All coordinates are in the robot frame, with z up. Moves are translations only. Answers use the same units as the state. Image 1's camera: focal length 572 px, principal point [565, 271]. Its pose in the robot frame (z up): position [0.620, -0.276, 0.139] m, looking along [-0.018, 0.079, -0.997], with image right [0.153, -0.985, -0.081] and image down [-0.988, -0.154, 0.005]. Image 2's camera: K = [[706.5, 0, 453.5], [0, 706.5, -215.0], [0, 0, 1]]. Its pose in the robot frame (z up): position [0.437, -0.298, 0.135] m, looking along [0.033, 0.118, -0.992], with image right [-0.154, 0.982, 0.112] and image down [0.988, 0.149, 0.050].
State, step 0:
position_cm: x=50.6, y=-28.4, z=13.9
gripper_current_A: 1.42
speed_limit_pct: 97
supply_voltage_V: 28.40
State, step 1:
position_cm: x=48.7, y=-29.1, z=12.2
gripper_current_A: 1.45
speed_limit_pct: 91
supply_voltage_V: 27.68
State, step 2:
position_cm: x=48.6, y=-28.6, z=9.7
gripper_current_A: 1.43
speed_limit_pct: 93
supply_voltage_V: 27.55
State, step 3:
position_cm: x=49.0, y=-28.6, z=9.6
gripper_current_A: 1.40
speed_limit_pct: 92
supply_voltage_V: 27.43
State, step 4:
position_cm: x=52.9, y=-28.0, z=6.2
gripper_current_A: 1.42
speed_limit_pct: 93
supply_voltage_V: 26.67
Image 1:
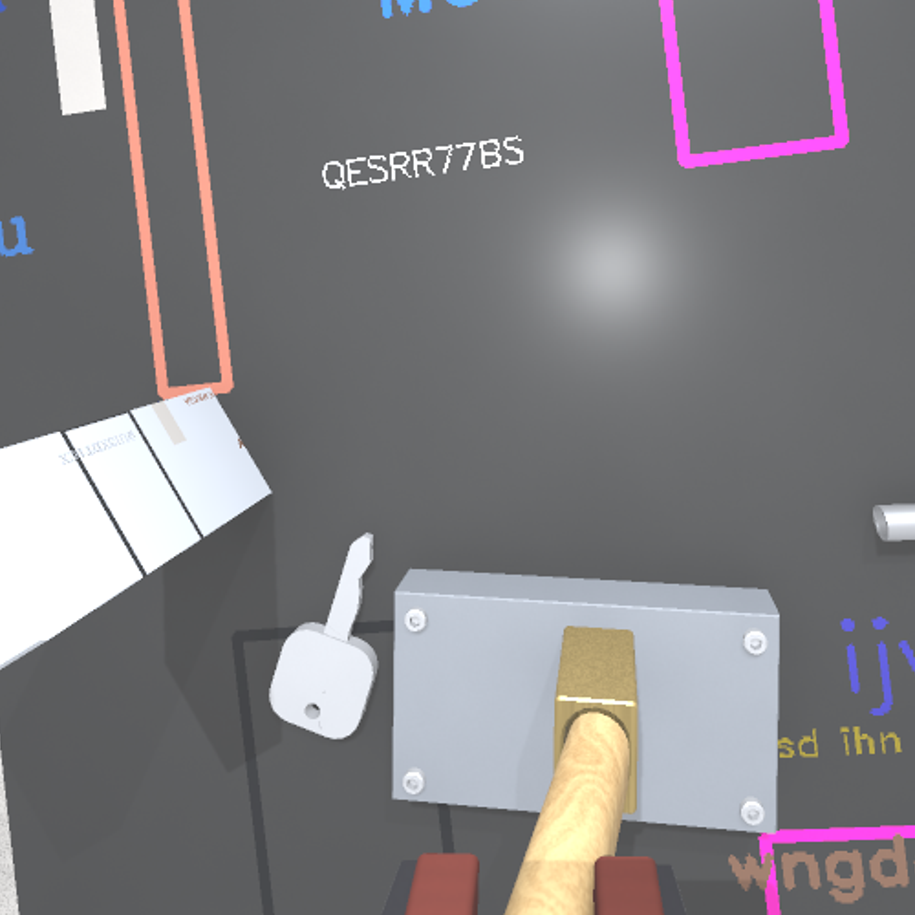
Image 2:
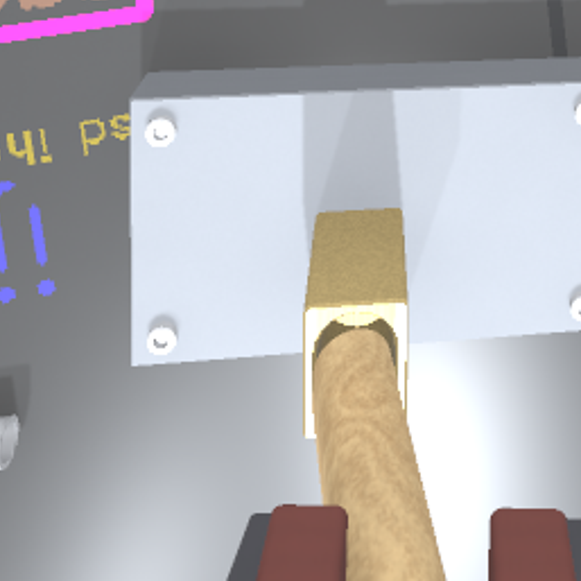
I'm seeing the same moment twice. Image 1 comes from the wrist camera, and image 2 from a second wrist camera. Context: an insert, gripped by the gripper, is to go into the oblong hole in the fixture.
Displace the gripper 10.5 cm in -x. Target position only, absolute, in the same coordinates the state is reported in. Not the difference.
x=42.4, y=-28.0, z=6.2
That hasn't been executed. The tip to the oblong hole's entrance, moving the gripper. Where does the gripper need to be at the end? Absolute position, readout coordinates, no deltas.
x=52.8, y=-28.0, z=6.1
